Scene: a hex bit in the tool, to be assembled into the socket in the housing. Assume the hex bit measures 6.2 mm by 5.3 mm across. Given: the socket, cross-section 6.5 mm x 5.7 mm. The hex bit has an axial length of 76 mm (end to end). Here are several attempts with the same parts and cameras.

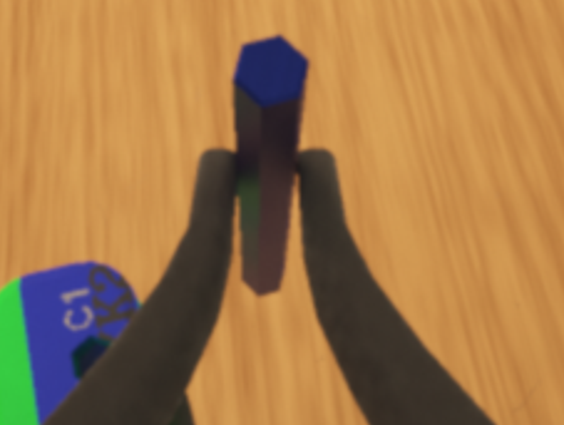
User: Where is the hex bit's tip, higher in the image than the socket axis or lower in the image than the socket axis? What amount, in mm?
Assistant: Higher, 11 mm
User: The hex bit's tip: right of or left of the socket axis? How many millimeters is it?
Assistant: Right, 22 mm
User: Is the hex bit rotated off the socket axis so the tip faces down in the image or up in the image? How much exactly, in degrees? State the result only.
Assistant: 0°
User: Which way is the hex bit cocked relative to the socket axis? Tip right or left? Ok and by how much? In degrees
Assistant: 0°
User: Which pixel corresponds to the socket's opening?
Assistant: [93, 359]
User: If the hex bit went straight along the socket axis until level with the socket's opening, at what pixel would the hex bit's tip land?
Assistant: [263, 275]

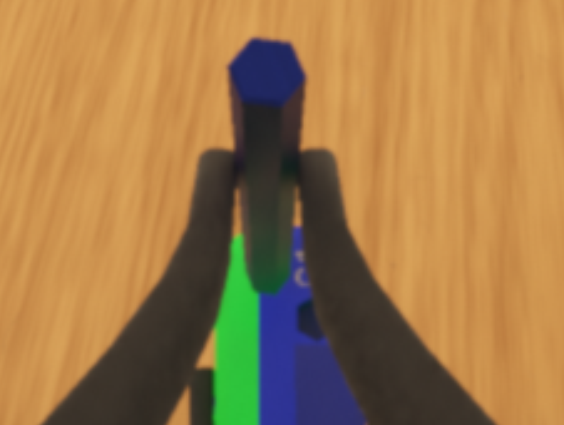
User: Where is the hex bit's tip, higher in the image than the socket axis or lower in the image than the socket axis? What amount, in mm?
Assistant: Higher, 4 mm
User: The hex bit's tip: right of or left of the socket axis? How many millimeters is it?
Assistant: Left, 7 mm
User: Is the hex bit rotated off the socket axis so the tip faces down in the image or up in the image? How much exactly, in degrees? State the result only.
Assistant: 0°
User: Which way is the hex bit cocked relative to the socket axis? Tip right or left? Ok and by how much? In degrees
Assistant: 0°
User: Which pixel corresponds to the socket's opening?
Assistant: [316, 317]
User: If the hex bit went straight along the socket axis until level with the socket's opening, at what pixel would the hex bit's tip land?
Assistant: [267, 288]

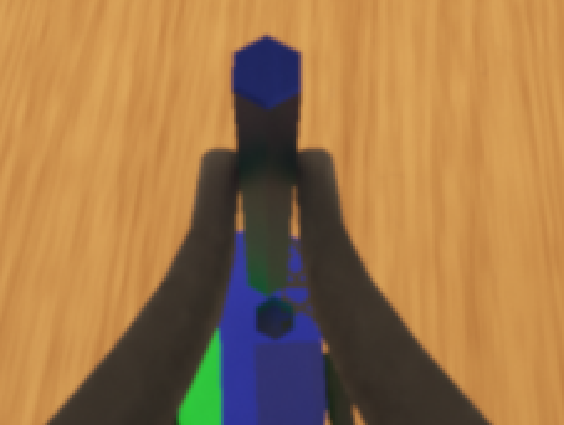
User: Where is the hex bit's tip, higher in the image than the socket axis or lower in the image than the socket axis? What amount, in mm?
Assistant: Higher, 3 mm
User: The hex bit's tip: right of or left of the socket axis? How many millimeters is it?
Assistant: Left, 1 mm
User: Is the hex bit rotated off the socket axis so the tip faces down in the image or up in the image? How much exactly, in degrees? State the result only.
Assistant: 0°
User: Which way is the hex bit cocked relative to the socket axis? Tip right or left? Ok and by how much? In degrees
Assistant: 0°
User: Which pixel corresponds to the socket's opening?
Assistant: [274, 317]
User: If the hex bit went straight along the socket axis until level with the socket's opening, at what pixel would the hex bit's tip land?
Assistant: [267, 296]

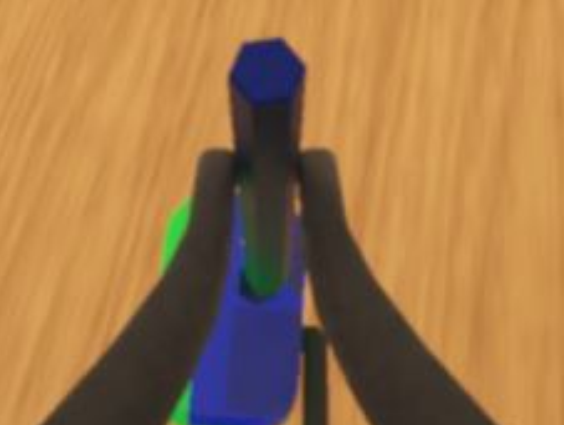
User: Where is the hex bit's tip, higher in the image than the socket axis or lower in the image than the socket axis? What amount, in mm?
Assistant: Lower, 1 mm
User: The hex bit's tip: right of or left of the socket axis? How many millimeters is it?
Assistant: Right, 1 mm
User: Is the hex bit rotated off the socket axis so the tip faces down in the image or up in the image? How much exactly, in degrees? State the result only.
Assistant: 0°
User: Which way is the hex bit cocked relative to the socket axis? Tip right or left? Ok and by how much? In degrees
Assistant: 0°
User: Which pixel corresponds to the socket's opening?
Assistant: [258, 283]
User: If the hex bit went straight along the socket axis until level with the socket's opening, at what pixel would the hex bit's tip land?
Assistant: [267, 289]

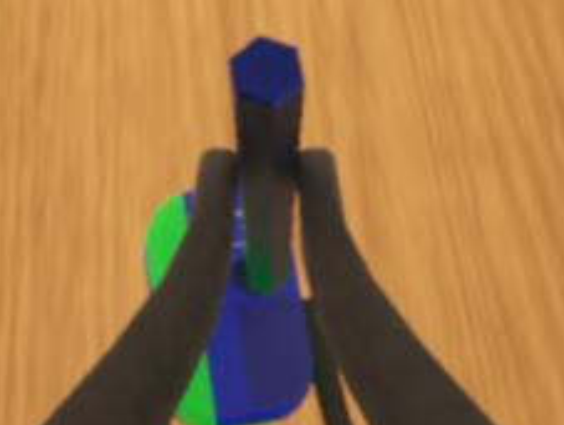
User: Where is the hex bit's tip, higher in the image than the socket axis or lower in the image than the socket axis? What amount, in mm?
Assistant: Lower, 1 mm
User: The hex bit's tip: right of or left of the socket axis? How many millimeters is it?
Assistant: Right, 1 mm
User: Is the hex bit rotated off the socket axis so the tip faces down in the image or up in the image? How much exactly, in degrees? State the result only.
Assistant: Down, 5°
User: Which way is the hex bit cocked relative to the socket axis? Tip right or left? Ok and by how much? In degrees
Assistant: Right, 7°
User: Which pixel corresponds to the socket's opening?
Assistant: [252, 274]
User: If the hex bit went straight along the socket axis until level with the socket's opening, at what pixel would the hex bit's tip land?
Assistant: [258, 282]

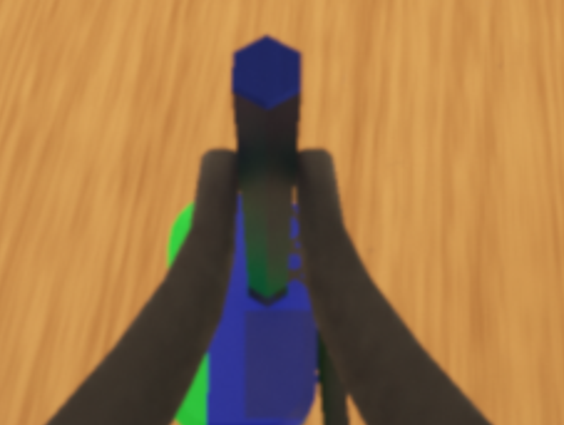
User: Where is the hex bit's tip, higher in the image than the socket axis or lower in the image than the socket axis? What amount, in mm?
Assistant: 0 mm
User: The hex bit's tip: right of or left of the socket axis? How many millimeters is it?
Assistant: 0 mm
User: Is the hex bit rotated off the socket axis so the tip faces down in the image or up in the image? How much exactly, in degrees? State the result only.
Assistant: 0°
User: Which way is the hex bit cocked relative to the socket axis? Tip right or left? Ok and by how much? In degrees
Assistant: 0°
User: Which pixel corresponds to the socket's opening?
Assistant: [267, 284]
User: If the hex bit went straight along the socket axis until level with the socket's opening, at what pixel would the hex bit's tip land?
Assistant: [267, 284]

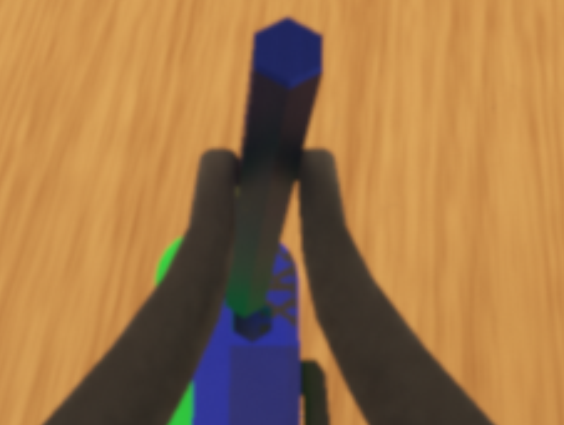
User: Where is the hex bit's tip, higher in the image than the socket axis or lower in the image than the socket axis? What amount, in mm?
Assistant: Higher, 1 mm
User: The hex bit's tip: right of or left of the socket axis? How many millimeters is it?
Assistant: Left, 1 mm
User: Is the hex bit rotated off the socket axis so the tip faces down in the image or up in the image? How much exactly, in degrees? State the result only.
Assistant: Down, 1°
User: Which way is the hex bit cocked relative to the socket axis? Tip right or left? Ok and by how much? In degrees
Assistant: Left, 4°
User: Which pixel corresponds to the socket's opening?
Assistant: [252, 319]
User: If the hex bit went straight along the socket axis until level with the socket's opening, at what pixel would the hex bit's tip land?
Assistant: [246, 314]

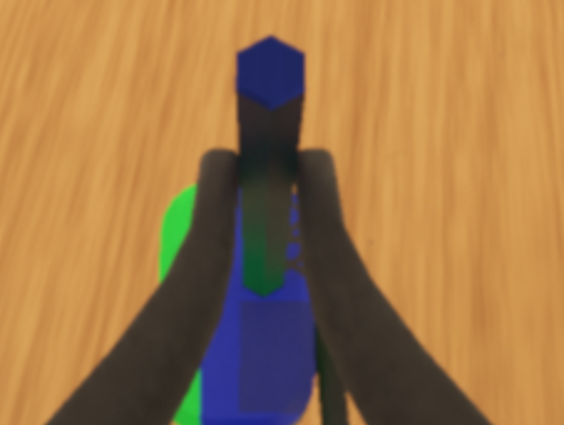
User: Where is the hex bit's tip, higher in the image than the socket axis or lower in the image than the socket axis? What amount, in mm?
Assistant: 0 mm
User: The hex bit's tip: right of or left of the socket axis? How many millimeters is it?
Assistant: 0 mm
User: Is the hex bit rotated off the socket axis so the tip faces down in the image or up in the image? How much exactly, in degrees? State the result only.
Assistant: 0°
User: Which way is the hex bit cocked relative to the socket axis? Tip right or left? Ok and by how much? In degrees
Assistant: Left, 1°
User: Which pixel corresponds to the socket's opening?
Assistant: [263, 273]
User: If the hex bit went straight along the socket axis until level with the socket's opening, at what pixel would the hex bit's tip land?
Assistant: [263, 274]
